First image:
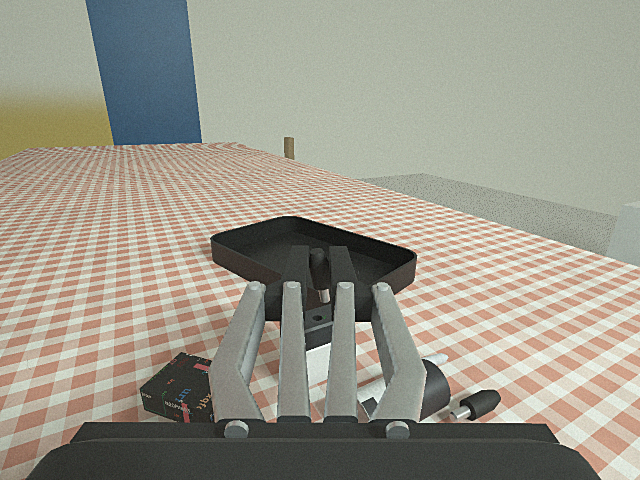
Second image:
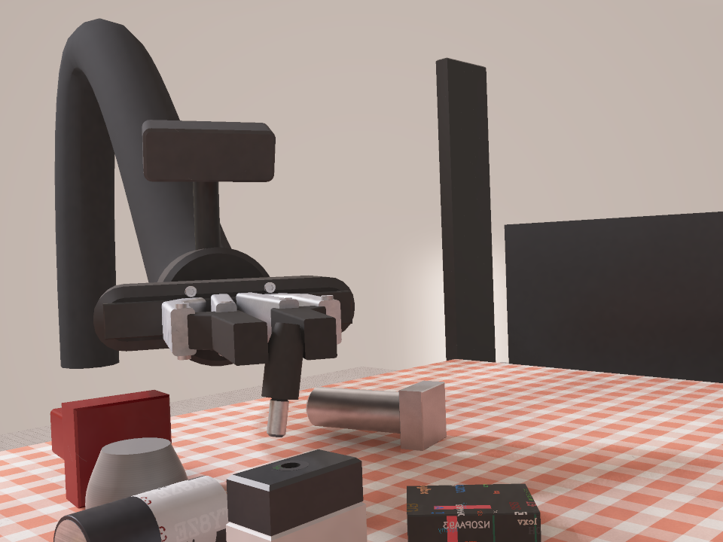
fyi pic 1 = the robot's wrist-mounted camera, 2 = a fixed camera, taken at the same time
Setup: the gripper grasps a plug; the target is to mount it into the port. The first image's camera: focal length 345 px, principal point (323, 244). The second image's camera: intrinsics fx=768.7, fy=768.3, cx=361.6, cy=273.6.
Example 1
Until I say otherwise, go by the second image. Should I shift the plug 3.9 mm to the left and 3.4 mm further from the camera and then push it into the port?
No. That move goes the wrong way. Swing the plug's top 8 deg to the left and 7 deg nearer to the camera, pivoting on its leading end. Move the plug 3.9 mm to the right and 3.4 mm further from the camera. Then push it straight in.
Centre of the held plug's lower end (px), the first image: (325, 301)
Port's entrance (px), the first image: (317, 318)
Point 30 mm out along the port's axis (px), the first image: (317, 270)
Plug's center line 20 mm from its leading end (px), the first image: (319, 271)
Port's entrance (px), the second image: (290, 465)
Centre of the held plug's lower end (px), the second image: (275, 436)
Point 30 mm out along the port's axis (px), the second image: (286, 363)
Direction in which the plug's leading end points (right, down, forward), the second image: [-0.10, 0.99, -0.11]
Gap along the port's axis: 9.6 mm
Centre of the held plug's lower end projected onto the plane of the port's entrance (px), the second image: (277, 469)
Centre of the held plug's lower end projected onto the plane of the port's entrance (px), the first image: (325, 315)
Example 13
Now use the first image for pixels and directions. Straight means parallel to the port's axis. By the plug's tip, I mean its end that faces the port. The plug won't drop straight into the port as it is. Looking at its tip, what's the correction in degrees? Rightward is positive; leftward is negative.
-10°
